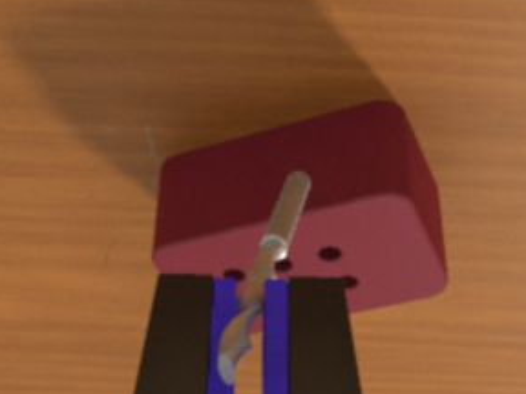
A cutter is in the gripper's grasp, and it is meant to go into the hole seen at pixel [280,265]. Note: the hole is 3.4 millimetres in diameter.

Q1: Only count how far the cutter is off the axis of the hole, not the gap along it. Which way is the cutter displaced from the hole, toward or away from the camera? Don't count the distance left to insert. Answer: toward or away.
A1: toward

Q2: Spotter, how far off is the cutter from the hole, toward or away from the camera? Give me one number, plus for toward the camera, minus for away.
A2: +22.0 mm

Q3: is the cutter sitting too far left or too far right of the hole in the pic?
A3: too far right

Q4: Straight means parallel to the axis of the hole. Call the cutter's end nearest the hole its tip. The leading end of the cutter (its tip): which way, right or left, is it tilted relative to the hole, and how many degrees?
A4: Right, 8°

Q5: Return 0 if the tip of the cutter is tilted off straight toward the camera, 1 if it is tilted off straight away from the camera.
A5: 1

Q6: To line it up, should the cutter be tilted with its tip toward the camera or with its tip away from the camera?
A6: Tilt it 29° with its tip toward the camera.
